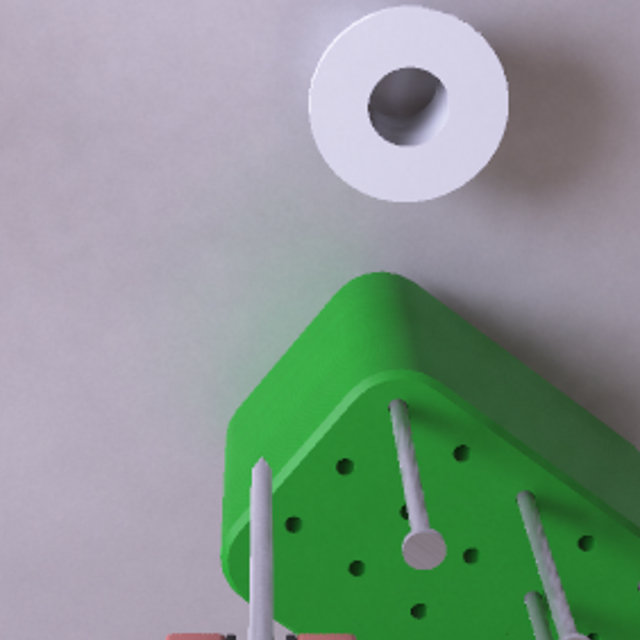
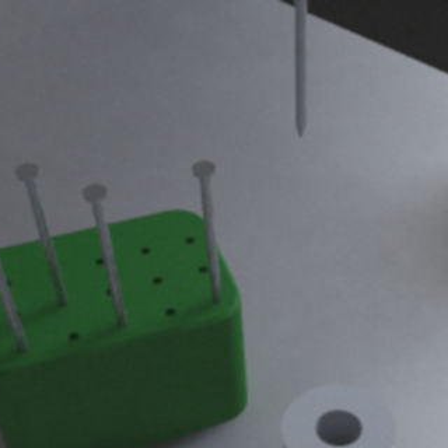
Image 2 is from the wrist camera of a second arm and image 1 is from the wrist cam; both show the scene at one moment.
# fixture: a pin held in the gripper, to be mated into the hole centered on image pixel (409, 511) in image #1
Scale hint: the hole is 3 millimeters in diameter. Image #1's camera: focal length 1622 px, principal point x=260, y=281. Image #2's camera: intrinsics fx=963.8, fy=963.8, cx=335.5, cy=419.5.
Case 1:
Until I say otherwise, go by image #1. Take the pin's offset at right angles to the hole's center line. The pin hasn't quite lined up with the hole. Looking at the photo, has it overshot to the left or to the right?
It has overshot to the left.

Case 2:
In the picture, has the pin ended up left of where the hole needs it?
Yes

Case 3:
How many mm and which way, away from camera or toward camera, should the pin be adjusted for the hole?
34 mm away from the camera.
